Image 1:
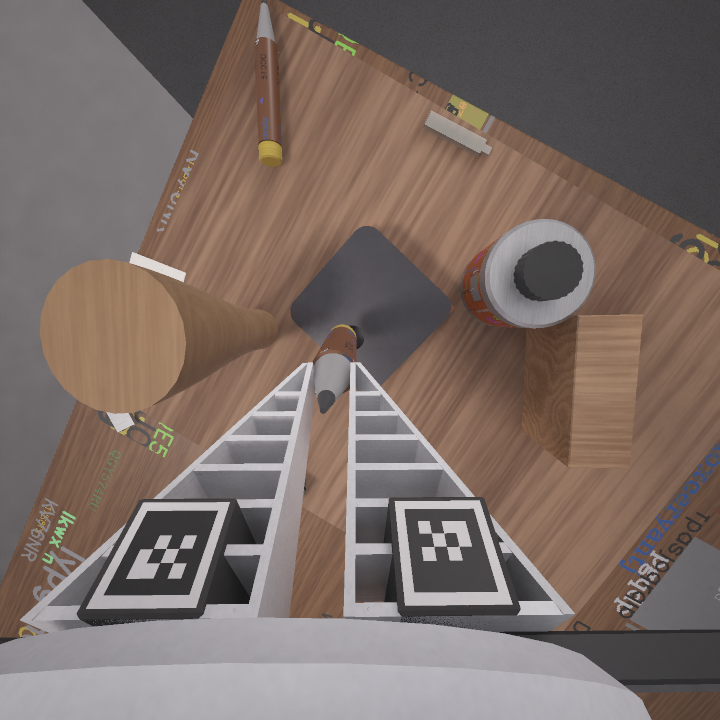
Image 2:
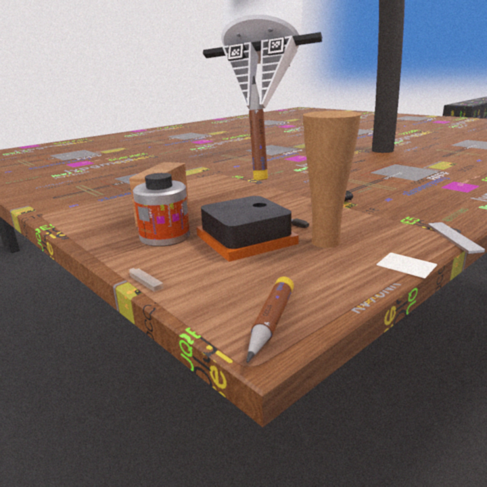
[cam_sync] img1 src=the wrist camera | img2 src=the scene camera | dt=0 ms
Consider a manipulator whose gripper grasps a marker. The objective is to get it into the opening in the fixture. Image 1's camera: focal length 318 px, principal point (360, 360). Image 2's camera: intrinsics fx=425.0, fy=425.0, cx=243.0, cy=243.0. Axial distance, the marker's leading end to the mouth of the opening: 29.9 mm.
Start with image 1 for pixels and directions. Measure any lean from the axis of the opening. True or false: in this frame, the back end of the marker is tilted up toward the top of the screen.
False

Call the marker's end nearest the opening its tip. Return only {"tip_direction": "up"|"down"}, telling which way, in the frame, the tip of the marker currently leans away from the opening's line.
{"tip_direction": "up"}

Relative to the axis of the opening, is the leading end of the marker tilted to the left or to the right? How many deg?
left, 4.9 degrees

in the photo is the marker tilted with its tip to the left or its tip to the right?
left

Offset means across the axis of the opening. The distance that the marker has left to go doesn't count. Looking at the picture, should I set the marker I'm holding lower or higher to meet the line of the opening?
lower

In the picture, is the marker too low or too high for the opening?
It's too high in the picture.
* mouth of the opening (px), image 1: (351, 337)
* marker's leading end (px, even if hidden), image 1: (342, 338)
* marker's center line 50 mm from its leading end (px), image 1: (337, 358)
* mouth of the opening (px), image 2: (259, 205)
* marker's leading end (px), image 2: (260, 179)
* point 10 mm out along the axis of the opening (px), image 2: (259, 196)
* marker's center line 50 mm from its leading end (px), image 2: (257, 132)
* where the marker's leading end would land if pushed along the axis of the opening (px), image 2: (261, 205)
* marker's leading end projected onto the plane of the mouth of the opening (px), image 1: (348, 336)

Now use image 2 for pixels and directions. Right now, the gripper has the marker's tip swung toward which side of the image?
Right

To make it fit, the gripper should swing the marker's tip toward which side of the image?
Left
